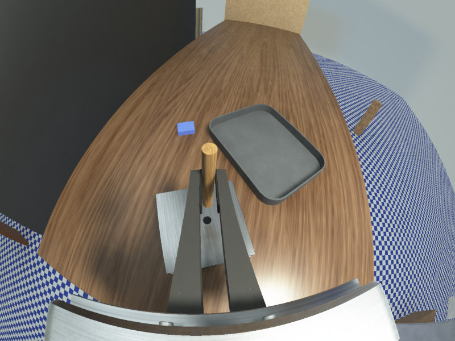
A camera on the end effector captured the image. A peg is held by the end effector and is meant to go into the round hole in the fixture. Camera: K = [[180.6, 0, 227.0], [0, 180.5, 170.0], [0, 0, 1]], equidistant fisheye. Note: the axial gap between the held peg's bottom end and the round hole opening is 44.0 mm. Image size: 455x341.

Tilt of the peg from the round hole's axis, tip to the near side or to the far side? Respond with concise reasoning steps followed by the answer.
If it were straight, the peg would be seen about 23° from end-on
It's seen about 24° from end-on
Its top leans 24 - 23 = 1° to the far side, so its tip points to the near side
Answer: Near side
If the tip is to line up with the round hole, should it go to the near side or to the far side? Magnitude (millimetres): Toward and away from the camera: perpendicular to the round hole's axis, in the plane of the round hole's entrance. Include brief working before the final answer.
Tip at (207, 203), round hole at (207, 220)
Gap along the axis ≈ 44.0 mm
Pushed straight in, it lands at (208, 217)
Its miss has a component of 2.4 px to the far side
Scale that way ≈ 0.81 px/mm
Offset = 2.4 / 0.81 = 3.0 mm
Answer: 3.0 mm to the near side
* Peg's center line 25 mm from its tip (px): (207, 190)
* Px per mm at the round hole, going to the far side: 0.8
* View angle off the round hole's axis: 17°
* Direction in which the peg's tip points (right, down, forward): [-0.11, 0.57, 0.81]
